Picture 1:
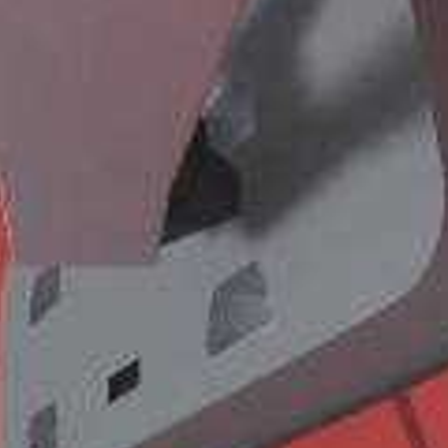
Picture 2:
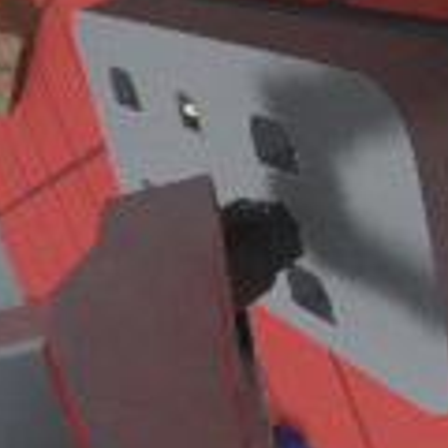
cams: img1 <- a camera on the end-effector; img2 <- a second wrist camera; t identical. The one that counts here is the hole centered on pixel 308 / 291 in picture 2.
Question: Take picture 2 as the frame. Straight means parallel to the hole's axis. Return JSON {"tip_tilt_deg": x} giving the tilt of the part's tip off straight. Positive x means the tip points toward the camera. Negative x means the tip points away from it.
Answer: {"tip_tilt_deg": -19}

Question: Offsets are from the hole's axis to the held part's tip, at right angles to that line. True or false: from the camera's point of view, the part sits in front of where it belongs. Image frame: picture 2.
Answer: True

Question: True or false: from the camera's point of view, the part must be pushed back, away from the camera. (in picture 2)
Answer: True

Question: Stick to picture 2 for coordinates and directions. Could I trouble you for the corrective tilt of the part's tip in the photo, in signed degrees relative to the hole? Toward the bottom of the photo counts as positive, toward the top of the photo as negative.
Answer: +7°

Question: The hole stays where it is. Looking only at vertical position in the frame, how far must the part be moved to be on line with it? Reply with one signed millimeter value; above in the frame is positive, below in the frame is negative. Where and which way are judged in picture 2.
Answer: -15 mm

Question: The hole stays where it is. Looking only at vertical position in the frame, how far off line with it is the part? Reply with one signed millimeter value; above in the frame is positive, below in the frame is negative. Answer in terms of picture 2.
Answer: +15 mm
